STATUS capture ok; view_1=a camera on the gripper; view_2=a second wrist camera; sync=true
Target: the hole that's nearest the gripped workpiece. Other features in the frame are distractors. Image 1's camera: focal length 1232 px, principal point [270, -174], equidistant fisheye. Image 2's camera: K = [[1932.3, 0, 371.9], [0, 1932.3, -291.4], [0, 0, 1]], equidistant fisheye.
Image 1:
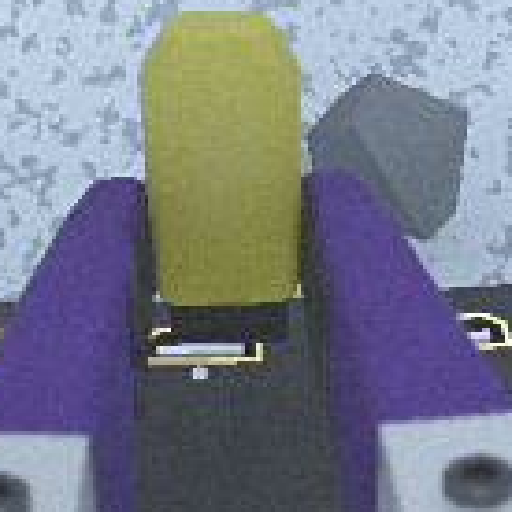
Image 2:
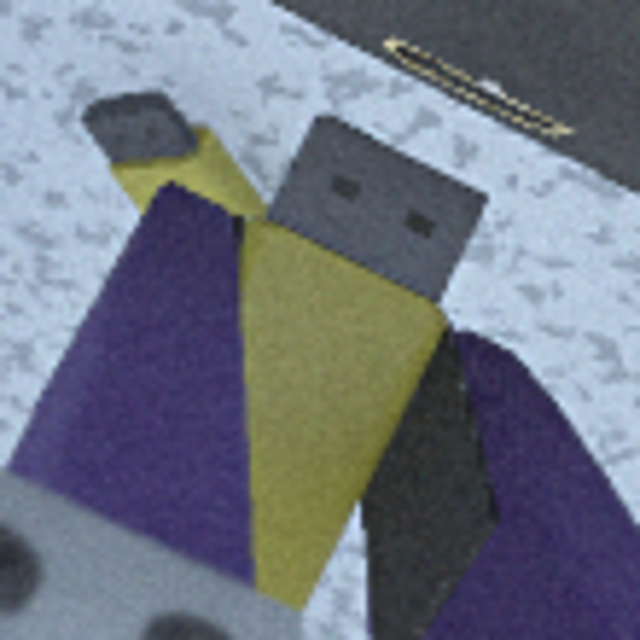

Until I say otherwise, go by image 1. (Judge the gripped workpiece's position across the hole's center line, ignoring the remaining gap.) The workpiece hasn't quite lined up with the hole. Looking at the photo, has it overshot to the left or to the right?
It has overshot to the right.
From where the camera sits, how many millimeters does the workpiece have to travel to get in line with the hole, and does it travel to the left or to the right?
3.8 mm, to the left
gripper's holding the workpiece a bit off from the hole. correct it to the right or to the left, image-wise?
to the left
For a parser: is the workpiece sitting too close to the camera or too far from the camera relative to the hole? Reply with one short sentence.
It is too close to the camera.
